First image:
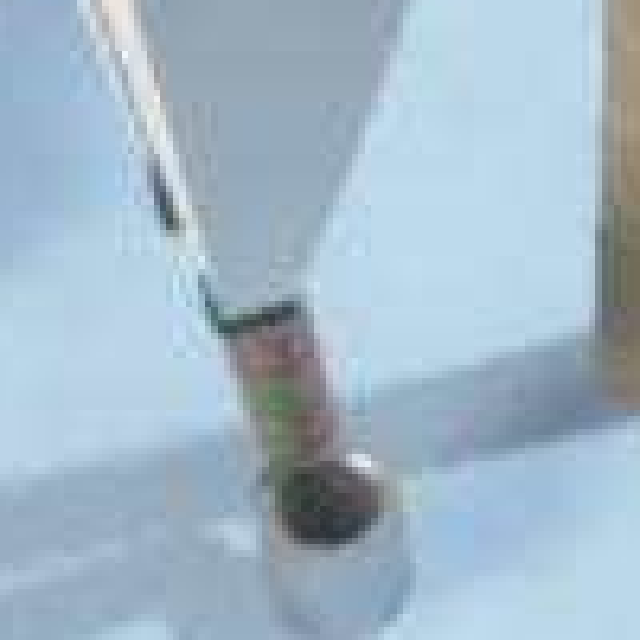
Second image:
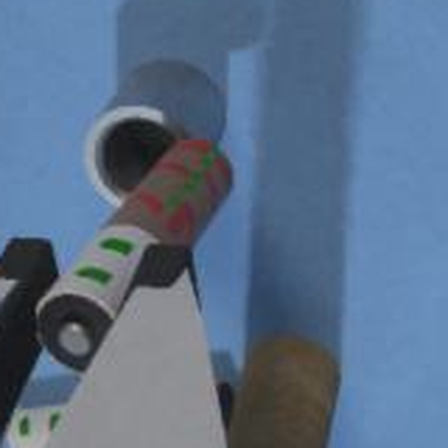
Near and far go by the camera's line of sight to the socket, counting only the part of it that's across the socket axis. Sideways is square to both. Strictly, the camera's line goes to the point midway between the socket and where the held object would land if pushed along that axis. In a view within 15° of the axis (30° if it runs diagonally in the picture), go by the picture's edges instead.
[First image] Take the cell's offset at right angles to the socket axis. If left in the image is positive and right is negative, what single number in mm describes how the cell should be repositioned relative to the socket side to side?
-2.2 mm
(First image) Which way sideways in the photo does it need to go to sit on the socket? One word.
right
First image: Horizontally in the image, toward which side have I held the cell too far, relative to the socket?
The left.
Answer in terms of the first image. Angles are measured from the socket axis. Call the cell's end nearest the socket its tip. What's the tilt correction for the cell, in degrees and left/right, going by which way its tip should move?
4° left
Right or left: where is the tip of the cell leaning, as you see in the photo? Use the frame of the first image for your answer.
right
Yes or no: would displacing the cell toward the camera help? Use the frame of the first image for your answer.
Yes
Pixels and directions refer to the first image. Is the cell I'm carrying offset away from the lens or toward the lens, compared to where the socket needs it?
It's offset away from the lens.
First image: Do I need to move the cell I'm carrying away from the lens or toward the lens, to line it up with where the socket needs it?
I need to move it toward the lens.
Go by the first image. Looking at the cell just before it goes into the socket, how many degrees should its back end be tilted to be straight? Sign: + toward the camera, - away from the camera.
-5°
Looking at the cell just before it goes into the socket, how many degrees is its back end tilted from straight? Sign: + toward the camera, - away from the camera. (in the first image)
+5°
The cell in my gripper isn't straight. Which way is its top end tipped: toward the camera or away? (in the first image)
Toward the camera.
